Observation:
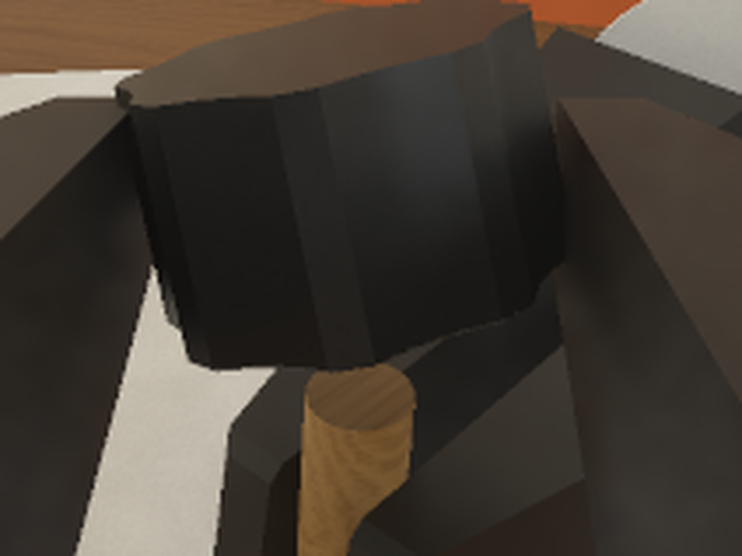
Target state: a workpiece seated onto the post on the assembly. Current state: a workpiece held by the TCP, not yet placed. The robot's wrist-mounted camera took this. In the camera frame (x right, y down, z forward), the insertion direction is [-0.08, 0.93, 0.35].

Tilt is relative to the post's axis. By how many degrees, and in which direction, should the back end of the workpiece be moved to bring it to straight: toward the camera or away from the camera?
14°, toward the camera

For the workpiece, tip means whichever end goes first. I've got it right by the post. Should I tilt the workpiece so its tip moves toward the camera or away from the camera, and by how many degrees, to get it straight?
Tip away from the camera, 14°

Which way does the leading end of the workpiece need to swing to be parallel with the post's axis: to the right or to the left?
Left

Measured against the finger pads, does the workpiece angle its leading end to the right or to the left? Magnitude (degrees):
Right, 11°

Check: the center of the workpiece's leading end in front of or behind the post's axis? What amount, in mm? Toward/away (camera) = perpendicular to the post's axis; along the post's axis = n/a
In front, 4 mm

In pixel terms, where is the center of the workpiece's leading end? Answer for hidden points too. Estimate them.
[372, 283]

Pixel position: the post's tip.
[360, 394]

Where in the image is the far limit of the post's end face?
[362, 359]

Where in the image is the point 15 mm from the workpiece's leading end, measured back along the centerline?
[332, 91]

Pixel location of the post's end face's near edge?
[357, 431]

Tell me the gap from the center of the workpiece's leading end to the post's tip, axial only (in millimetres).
13 mm

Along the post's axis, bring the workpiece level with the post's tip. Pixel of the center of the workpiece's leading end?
[361, 426]
